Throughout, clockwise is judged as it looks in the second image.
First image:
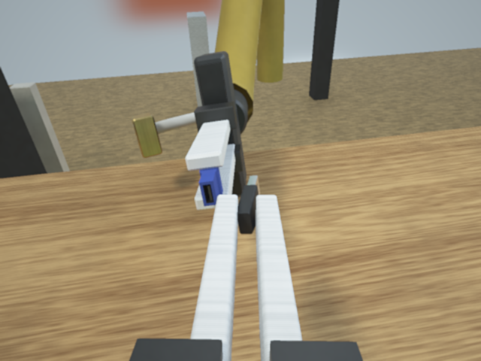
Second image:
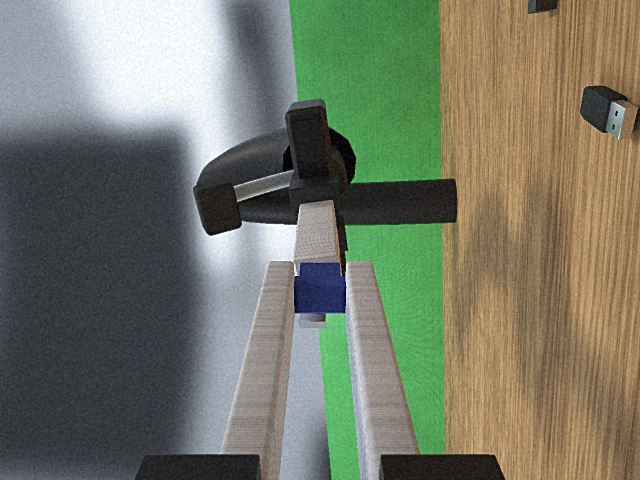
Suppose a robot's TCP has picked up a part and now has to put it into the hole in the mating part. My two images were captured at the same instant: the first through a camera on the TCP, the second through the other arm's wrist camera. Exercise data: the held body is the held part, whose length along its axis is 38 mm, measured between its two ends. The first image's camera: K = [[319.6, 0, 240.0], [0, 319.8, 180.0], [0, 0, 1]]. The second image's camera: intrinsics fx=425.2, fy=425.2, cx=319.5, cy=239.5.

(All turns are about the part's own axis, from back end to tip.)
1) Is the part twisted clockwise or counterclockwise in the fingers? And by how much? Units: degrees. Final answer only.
clockwise, 8.2°
